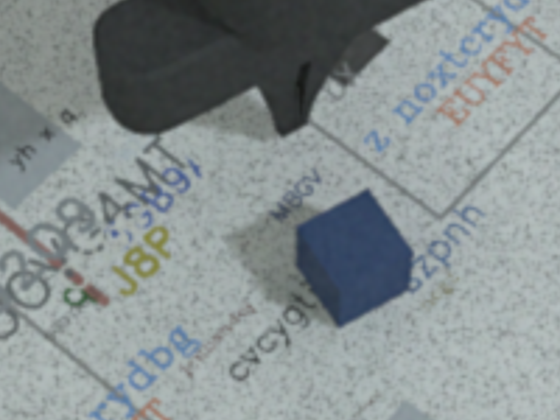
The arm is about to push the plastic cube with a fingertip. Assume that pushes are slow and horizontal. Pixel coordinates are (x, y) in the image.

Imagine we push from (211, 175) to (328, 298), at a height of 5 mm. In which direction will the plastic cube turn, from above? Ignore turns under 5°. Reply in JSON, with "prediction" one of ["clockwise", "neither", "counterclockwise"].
{"prediction": "counterclockwise"}
